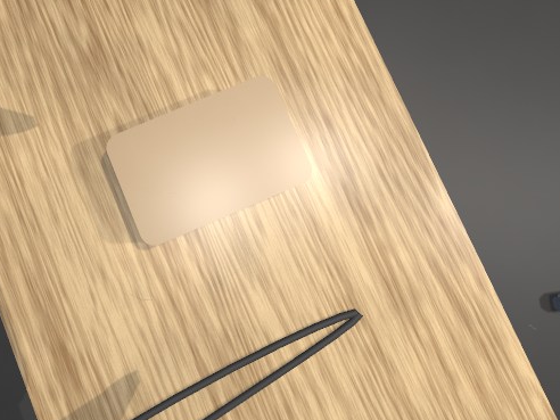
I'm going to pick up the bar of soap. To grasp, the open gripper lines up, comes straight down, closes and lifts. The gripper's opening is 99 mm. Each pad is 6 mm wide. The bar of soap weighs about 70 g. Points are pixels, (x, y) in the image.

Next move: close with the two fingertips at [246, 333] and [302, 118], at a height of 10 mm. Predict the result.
It slips out as the fingers close.
